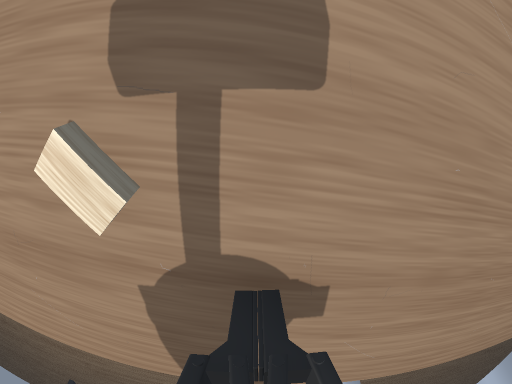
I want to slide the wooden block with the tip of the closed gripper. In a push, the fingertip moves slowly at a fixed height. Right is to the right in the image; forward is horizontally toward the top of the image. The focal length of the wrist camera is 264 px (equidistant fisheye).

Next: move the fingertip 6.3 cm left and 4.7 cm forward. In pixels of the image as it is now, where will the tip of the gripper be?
[107, 214]

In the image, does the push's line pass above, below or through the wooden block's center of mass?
Below it

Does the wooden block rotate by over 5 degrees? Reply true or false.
true
